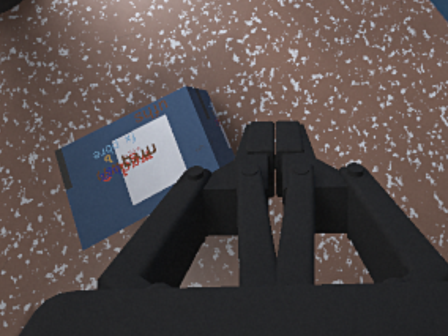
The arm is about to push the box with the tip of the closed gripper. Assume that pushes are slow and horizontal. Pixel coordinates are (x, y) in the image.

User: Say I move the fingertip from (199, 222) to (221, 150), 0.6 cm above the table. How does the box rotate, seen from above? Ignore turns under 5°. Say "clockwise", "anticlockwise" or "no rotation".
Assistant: anticlockwise
